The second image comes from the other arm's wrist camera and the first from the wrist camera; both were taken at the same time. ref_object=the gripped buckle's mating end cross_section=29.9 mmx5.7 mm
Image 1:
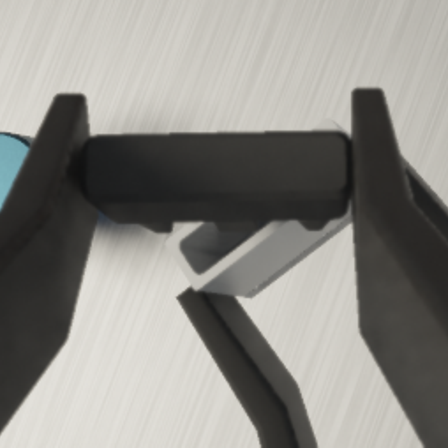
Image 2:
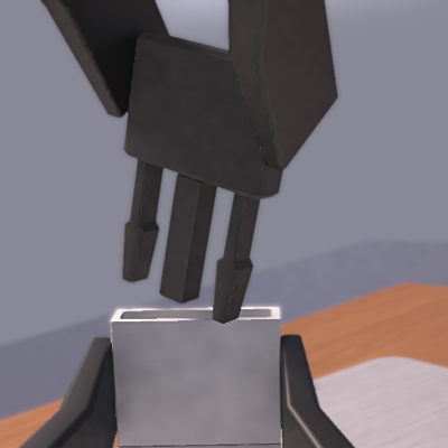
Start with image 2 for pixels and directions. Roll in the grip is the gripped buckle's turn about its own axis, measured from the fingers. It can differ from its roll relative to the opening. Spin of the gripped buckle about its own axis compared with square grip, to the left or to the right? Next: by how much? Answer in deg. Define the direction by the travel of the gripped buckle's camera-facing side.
0°
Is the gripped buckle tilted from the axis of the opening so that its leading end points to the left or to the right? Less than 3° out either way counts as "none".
left
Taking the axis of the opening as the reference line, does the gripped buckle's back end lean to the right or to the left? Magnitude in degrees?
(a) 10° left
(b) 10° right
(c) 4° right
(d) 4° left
b
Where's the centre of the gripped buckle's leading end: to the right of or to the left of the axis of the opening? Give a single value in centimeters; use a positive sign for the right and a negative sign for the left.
-0.36
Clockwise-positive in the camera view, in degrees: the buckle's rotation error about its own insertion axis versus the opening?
34°
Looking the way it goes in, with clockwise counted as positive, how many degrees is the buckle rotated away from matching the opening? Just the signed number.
+34
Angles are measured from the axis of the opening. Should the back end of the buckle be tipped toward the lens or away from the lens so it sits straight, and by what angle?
Away from the lens, 8°
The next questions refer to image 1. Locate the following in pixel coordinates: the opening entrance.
(262, 203)
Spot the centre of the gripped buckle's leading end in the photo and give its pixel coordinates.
(238, 214)
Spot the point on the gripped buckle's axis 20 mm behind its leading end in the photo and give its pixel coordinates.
(231, 197)
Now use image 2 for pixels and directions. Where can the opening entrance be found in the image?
(196, 313)
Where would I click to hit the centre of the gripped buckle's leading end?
(178, 297)
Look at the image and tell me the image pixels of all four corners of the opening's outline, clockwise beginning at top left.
(123, 310), (272, 308), (272, 317), (118, 319)
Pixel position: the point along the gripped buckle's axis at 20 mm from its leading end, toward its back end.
(193, 203)
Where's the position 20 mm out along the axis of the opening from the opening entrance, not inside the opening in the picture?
(193, 216)
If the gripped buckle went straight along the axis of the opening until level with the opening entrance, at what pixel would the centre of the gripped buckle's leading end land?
(179, 314)
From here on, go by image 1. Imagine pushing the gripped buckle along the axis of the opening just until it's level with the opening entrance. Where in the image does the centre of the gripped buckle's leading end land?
(244, 216)
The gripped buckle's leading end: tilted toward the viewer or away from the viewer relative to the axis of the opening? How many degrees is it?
12° away
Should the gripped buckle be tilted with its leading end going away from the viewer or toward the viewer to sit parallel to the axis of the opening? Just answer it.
toward
